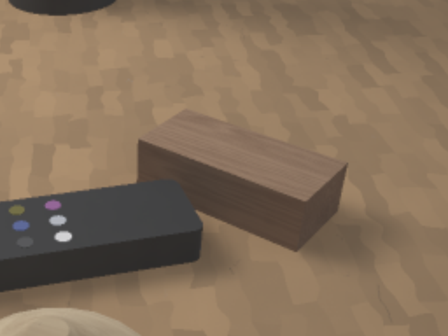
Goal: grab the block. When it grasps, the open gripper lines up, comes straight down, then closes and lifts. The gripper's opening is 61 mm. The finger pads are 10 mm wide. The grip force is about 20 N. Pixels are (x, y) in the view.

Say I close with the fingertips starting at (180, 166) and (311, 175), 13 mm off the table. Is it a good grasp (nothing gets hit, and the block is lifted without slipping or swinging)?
No
